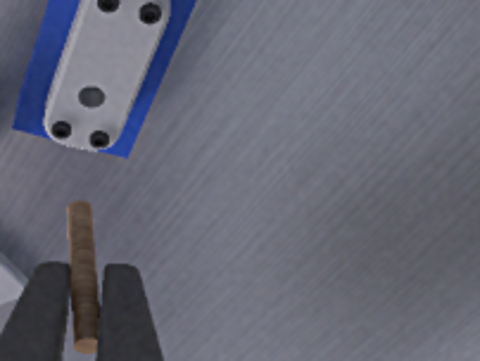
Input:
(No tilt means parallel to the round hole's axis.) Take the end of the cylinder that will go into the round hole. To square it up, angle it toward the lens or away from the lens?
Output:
Away from the lens
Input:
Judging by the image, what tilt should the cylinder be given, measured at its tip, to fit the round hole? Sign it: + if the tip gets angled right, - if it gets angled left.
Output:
6°
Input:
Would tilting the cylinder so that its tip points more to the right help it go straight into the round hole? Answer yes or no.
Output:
yes
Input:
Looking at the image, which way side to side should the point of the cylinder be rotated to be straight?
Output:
Right
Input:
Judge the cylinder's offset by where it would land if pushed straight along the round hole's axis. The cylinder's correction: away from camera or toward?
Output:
Away from the camera.
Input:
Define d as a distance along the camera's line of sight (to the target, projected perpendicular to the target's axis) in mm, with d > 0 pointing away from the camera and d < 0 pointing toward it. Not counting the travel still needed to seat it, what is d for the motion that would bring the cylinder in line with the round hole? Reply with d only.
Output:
1.8
